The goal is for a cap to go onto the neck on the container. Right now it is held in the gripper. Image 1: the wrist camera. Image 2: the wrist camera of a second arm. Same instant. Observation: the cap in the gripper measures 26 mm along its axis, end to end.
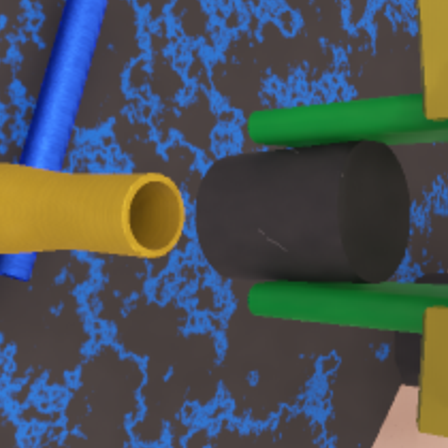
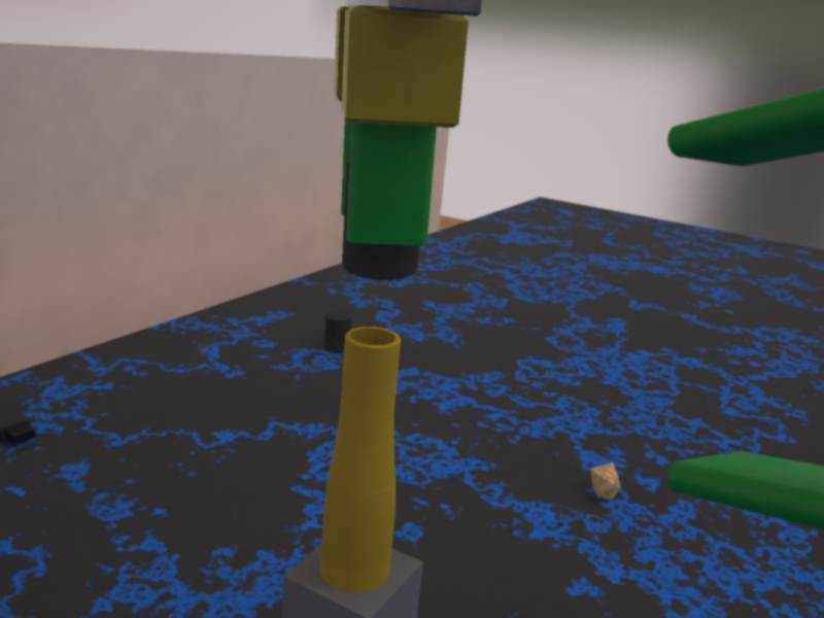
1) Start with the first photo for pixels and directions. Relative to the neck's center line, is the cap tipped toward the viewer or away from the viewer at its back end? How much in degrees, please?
1° away
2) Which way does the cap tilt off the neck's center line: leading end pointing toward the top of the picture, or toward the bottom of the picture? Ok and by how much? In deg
4° down
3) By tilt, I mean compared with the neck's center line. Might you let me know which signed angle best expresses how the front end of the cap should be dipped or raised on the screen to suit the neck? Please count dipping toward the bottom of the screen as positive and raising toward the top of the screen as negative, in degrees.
-4°
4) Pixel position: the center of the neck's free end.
[155, 215]
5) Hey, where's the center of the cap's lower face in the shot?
[236, 217]
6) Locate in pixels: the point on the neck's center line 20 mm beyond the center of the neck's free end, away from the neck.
[239, 219]
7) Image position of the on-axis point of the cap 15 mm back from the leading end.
[312, 214]
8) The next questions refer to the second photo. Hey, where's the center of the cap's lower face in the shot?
[379, 266]
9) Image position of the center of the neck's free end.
[373, 336]
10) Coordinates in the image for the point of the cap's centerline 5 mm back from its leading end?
[381, 248]
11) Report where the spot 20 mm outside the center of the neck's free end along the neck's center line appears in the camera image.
[378, 265]
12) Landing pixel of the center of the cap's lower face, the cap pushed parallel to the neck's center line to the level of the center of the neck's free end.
[374, 337]
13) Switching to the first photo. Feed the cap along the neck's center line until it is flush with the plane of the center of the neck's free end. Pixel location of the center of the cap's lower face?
[154, 213]
